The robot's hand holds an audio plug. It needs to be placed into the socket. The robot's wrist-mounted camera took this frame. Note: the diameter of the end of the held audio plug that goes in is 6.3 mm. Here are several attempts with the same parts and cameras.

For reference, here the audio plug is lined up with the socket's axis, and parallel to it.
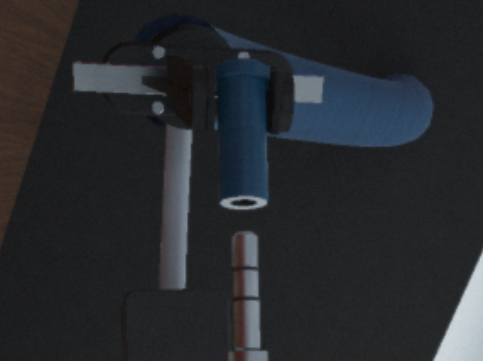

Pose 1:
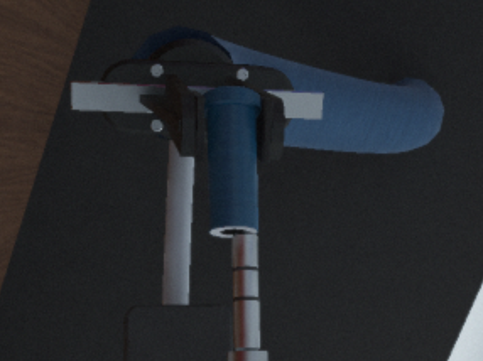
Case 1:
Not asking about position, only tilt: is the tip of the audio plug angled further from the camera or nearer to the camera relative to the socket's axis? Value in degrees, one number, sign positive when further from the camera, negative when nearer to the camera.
0
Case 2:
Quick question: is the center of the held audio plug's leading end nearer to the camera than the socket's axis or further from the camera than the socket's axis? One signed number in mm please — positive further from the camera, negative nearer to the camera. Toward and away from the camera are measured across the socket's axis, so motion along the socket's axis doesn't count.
+1
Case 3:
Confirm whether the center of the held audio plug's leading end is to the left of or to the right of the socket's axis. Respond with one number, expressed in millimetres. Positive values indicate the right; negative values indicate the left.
+3
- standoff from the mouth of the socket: 0 mm

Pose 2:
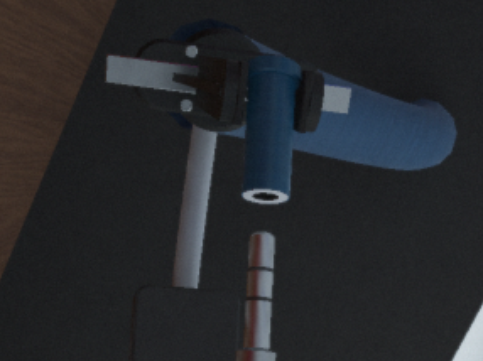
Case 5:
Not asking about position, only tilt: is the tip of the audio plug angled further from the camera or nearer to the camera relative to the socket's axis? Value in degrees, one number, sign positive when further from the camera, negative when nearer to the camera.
-1
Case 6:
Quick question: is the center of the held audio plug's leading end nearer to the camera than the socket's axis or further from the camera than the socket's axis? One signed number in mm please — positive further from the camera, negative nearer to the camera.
-1
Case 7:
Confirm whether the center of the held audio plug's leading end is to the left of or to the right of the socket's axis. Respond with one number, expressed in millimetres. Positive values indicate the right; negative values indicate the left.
0
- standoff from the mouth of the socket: 10 mm

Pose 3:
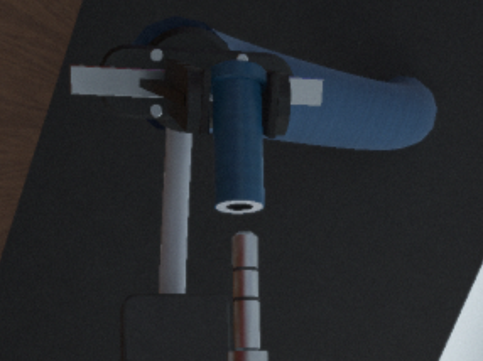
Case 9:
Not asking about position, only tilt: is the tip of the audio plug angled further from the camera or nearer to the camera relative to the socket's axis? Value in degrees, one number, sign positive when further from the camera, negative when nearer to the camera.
0
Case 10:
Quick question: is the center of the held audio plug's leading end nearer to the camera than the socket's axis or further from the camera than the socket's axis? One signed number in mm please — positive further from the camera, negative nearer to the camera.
+3
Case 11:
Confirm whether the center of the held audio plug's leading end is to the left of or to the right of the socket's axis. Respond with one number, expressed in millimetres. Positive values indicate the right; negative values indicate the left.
+1
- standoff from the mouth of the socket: 6 mm

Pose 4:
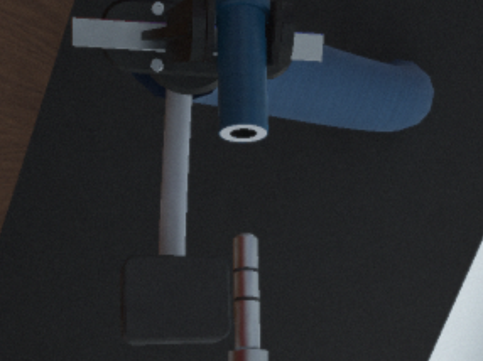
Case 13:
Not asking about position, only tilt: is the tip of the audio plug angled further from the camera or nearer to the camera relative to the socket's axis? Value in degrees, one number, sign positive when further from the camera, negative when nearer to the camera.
+3
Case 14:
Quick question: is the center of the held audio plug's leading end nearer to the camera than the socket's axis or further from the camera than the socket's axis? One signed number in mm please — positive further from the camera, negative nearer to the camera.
+8
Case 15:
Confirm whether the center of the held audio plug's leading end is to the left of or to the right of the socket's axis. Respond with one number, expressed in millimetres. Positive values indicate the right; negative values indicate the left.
0
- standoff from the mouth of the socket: 25 mm

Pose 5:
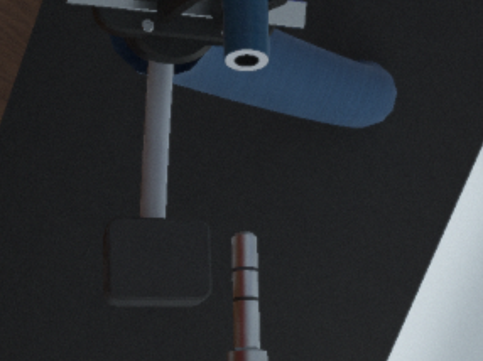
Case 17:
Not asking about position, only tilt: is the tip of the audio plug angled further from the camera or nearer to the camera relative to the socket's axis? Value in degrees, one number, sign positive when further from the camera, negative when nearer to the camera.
0
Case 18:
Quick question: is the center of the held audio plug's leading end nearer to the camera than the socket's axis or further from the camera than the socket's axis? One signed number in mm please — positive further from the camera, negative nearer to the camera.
-4
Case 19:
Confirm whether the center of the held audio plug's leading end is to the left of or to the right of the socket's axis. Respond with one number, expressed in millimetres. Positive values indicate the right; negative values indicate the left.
-2
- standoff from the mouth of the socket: 49 mm

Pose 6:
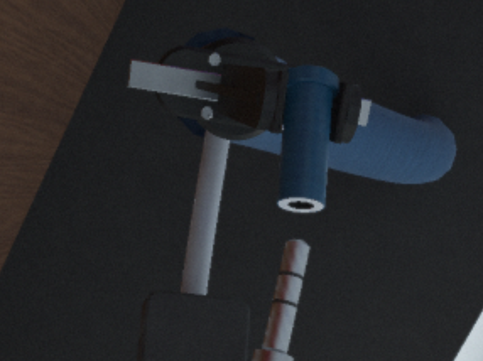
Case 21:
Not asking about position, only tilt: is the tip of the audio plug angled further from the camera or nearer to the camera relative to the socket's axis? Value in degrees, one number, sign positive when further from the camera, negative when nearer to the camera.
+3
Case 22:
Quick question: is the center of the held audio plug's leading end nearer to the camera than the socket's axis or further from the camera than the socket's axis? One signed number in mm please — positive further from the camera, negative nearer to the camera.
+2
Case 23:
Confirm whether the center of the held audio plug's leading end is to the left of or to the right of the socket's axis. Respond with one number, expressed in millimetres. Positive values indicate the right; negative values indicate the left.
0
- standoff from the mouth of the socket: 9 mm

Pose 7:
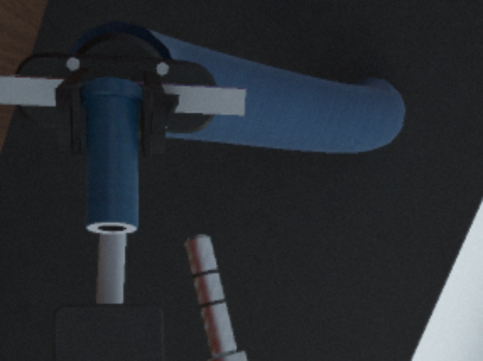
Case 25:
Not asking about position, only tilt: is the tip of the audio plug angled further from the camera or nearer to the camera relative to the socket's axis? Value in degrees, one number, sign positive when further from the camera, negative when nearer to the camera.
-4
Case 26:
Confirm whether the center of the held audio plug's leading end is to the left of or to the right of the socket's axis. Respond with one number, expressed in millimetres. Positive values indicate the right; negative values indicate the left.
+20
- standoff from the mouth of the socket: 2 mm
